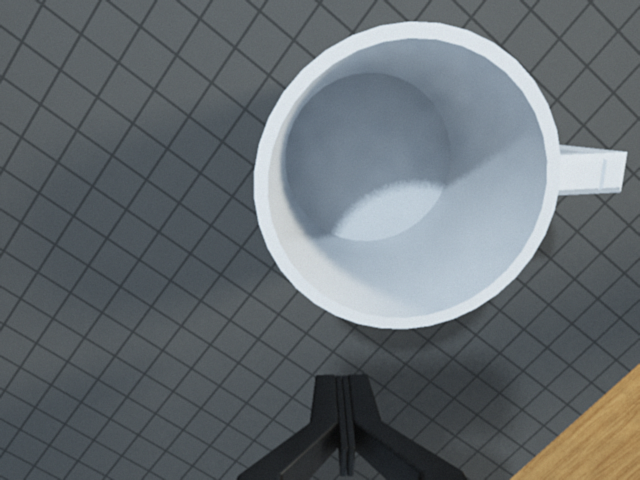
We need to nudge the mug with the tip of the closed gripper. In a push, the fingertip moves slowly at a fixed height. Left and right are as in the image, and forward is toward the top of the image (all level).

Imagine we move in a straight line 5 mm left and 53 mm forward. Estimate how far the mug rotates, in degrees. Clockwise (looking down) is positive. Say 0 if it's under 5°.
15

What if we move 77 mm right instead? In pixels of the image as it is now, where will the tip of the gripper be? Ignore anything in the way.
(561, 385)

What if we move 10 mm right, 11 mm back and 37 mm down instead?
(357, 358)

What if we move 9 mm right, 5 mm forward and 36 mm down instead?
(357, 325)

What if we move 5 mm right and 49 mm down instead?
(344, 321)
